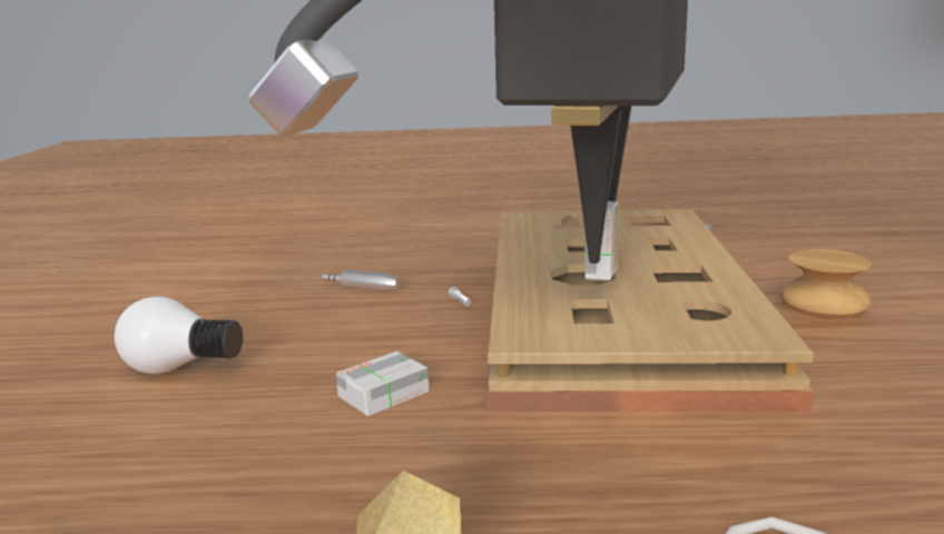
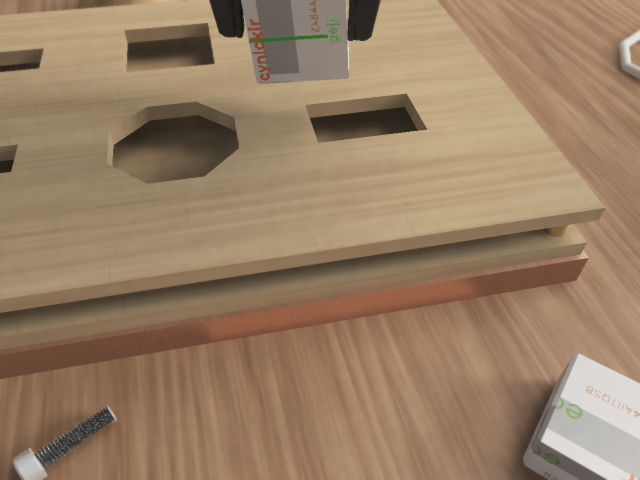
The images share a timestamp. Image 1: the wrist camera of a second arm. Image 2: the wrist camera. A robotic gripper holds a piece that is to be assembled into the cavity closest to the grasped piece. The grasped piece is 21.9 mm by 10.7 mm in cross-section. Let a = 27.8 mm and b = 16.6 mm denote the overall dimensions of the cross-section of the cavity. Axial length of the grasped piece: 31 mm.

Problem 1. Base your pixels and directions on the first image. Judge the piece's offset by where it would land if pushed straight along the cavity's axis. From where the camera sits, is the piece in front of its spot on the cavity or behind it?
behind

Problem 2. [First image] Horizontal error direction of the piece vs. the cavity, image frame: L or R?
R

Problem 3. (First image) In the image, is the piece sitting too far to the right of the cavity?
Yes

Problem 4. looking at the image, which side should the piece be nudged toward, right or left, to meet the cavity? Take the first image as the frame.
left

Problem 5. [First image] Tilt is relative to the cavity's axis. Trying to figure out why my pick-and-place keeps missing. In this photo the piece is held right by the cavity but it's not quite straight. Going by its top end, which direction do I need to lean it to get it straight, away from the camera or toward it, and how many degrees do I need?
Toward the camera, 6°

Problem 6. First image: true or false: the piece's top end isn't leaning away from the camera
false

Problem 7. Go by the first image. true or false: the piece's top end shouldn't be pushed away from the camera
true
